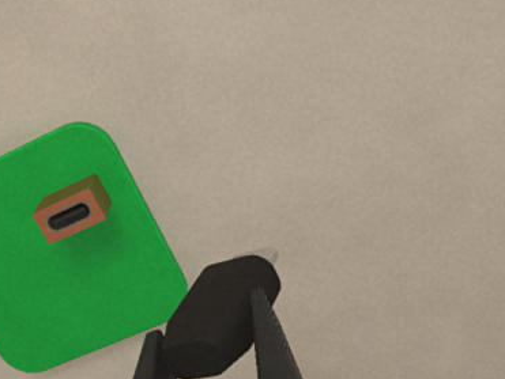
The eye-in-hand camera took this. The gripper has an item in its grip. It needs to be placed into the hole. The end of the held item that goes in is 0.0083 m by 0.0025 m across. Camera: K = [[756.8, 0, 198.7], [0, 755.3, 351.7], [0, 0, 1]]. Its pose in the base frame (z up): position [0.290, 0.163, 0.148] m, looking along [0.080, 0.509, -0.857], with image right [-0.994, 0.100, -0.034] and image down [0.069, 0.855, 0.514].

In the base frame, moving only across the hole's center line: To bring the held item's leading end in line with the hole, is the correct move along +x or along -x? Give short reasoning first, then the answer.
Move right ≈ -32.8 mm, along [-0.94, 0.33, 0.00]
Move farther from the camera ≈ 11.1 mm, along [0.33, 0.94, 0.00]
x: -32.8 × -0.94 + 11.1 × 0.33 = 34.5 mm
=> +x
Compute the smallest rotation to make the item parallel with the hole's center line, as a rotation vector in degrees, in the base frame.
[7, -20, 0]
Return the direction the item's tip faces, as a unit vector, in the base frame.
[-0.34, -0.12, -0.93]
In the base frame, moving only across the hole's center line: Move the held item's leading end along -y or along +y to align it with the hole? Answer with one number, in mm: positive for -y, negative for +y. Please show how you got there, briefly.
Move right ≈ -32.8 mm, along [-0.94, 0.33, 0.00]
Move farther from the camera ≈ 11.1 mm, along [0.33, 0.94, 0.00]
y: -32.8 × 0.33 + 11.1 × 0.94 = -0.4 mm
=> 0.4
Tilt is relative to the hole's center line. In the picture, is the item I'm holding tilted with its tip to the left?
No
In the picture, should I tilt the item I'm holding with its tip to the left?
Yes
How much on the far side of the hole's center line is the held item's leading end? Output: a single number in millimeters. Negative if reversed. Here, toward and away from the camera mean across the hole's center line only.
-11.1
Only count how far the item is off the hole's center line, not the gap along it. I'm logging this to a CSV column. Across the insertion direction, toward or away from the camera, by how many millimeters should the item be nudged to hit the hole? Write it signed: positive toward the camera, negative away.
-11.1
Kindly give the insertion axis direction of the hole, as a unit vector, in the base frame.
[0.00, 0.00, -1.00]
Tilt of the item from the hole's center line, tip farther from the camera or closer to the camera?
Closer
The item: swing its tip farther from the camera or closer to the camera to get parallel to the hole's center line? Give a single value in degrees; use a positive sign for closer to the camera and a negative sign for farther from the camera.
-13
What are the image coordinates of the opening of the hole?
[68, 216]
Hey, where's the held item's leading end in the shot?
[255, 256]
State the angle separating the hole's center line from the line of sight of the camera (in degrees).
24°
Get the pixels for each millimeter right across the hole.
5.3
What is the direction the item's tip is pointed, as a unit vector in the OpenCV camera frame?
[0.36, -0.60, 0.71]
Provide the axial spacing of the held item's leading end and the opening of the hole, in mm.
24.8 mm
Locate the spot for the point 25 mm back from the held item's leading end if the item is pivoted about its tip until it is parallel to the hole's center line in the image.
[261, 334]
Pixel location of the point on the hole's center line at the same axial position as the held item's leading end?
[41, 271]
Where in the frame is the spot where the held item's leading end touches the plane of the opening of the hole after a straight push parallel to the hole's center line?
[251, 203]
